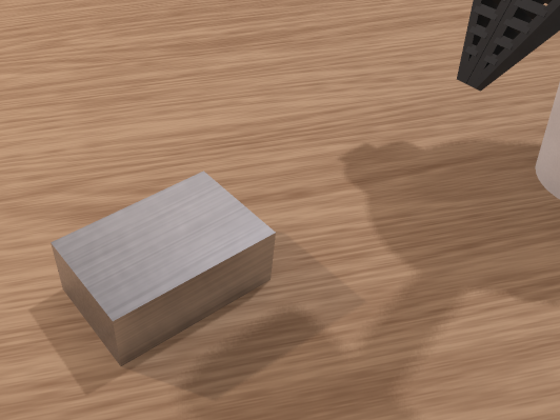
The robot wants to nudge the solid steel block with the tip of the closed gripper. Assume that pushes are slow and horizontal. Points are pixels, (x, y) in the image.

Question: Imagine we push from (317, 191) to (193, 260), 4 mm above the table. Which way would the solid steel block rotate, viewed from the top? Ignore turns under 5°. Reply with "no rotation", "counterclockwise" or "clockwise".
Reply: no rotation
